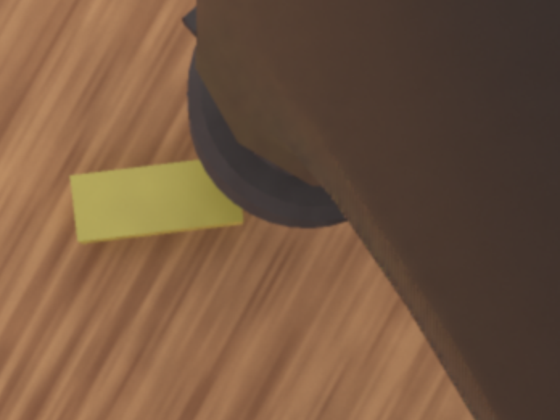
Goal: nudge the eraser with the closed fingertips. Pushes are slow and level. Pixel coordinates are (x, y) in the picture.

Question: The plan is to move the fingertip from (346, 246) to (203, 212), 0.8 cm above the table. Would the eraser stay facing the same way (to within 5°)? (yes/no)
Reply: yes
